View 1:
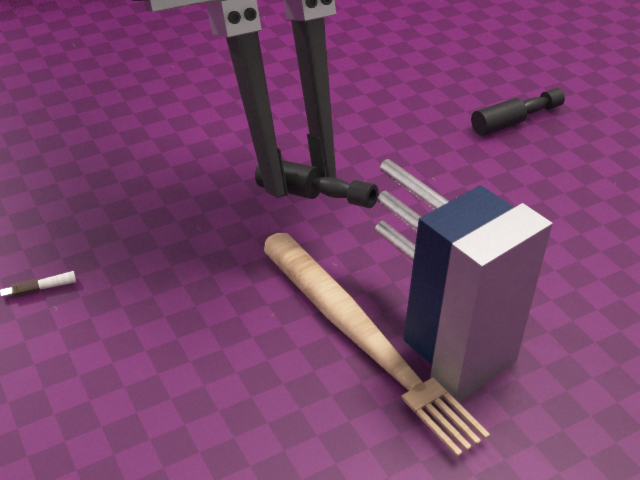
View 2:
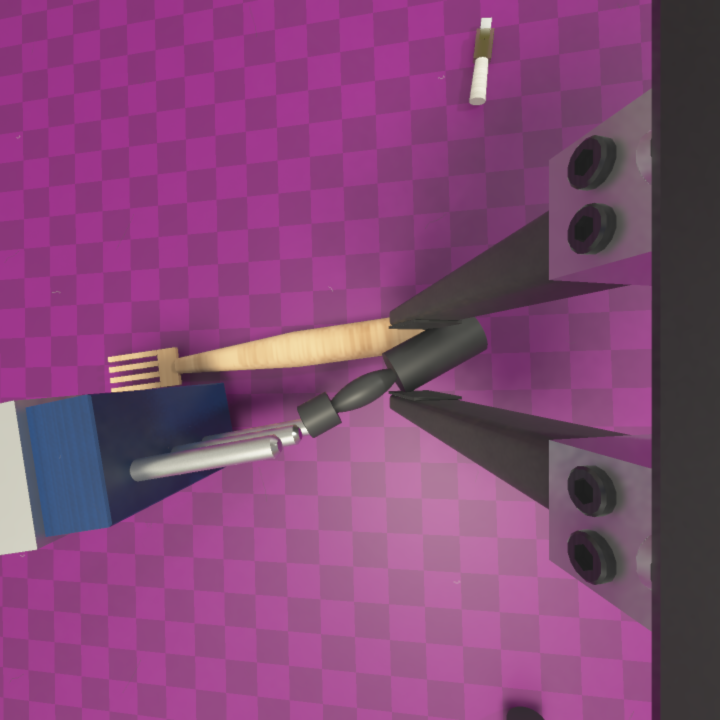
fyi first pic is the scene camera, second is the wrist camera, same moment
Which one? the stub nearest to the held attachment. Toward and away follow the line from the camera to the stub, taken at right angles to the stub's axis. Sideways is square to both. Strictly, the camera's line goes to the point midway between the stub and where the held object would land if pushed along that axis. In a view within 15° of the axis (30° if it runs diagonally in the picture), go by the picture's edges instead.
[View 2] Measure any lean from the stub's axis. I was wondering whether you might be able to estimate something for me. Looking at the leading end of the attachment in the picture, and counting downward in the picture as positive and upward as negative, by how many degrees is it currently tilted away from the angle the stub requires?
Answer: +19°
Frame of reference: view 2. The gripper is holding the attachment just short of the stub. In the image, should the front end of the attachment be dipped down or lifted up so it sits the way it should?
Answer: up
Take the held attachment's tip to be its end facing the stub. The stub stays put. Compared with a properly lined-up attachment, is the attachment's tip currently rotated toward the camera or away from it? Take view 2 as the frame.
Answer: The tip is rotated 11° toward the camera.
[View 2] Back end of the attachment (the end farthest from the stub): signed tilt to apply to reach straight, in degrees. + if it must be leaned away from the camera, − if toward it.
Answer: -11°
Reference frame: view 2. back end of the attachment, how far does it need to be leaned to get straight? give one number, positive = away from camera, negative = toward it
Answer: -11°
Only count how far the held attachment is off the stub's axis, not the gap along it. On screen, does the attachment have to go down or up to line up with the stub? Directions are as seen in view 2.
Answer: Down
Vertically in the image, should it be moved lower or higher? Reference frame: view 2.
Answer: Lower
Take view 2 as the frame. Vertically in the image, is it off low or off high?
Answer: High
